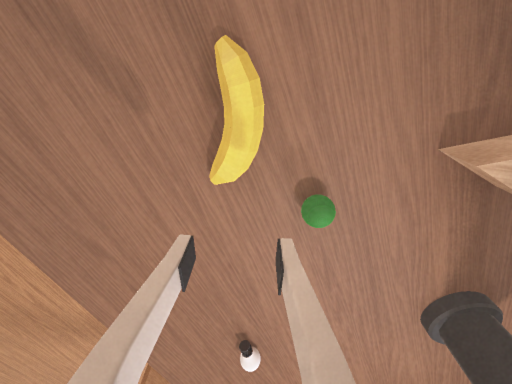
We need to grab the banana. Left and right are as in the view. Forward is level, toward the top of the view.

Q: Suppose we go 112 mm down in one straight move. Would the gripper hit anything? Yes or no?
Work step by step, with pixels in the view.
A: Path of the gripper's tip: (235, 248) to (245, 173)
Height above the table: 96 mm to -16 mm
After 79 mm, a finger hits the banana at (215, 178).
Answer: Yes
